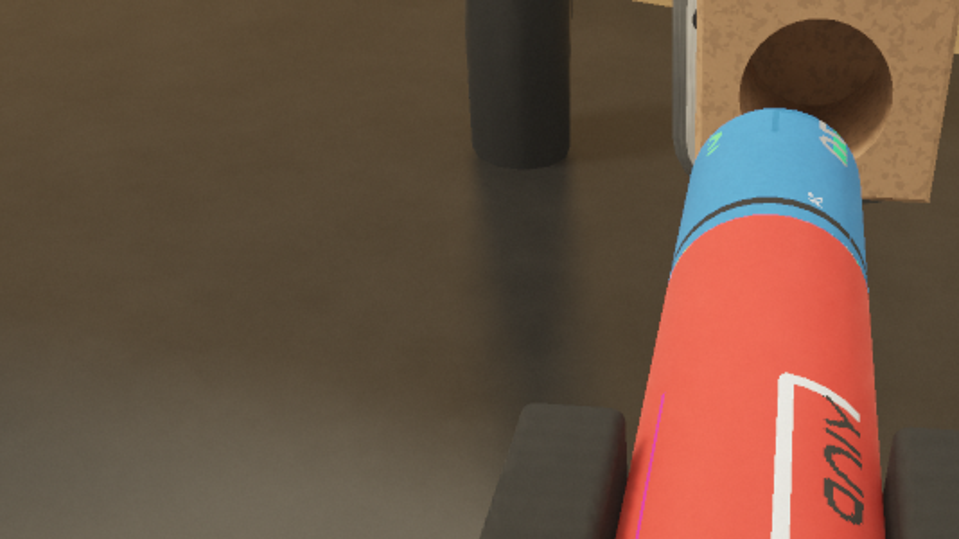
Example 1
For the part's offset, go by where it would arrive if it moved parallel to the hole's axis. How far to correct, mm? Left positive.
-4.4 mm
